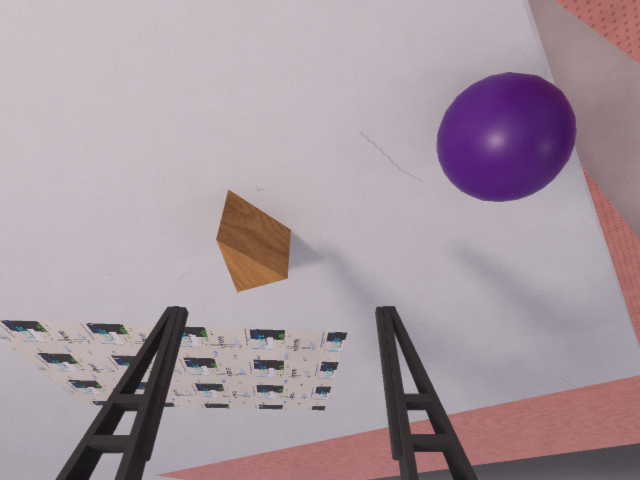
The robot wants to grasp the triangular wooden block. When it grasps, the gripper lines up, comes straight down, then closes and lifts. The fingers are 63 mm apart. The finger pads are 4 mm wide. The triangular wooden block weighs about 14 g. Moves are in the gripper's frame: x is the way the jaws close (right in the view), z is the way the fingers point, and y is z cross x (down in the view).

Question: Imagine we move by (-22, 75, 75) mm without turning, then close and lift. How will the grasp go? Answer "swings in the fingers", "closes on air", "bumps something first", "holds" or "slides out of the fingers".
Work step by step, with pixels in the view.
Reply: Open fingertips: (212, 266) and (313, 266)
Their height above the table: 9 mm
Way in: clear.
Between the pads: nothing. They close 9 mm to the side of it.
Answer: closes on air

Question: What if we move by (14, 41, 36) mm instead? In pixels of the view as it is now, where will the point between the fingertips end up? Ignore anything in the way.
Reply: (321, 288)

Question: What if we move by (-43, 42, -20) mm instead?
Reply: (174, 411)

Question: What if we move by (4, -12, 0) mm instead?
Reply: (293, 288)

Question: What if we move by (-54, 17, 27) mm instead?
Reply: (158, 274)
